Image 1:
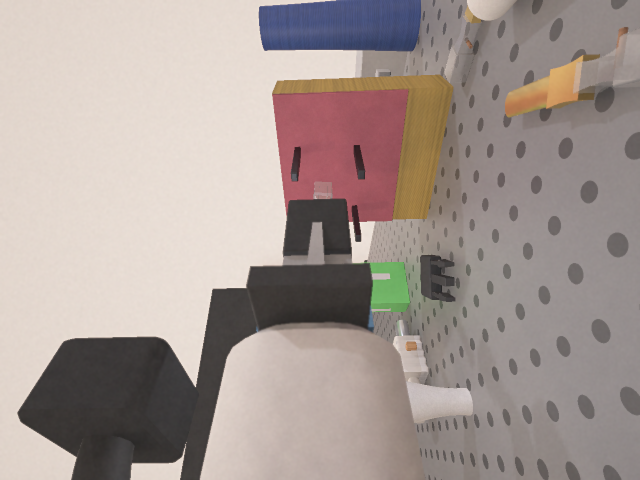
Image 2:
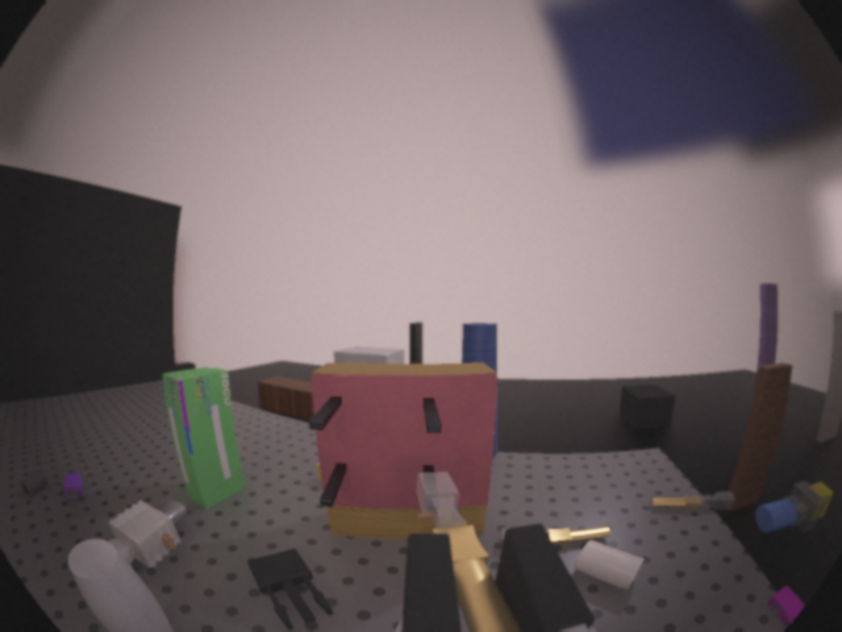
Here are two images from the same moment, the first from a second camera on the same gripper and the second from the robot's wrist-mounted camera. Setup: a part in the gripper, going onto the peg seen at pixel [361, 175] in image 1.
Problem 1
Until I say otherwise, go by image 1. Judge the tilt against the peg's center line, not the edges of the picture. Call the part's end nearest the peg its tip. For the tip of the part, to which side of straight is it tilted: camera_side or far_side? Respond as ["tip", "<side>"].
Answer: ["tip", "far_side"]
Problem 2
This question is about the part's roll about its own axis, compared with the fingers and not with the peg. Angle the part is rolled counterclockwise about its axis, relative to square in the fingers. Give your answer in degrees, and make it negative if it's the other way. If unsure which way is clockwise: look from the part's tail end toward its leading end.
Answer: -4.0
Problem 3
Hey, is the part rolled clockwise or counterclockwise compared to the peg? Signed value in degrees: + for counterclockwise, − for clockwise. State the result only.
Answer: -4.0
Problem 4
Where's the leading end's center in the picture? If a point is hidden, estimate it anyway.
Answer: [323, 191]
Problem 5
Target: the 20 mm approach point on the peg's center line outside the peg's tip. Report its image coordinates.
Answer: [365, 193]
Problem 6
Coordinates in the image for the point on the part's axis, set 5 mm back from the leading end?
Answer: [322, 194]
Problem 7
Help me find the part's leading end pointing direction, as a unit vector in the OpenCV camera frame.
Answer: [0.02, -0.53, 0.85]
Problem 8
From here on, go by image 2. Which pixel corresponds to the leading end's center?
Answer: [432, 482]
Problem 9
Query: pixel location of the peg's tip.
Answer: [433, 507]
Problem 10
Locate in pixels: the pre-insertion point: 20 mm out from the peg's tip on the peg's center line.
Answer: [437, 536]
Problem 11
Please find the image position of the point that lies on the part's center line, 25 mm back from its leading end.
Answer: [448, 523]
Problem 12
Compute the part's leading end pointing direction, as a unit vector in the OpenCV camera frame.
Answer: [-0.16, 0.02, 0.99]
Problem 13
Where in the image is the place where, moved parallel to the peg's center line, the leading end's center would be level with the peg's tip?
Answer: [429, 465]
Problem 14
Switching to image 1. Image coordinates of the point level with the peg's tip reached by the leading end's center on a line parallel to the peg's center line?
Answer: [322, 179]
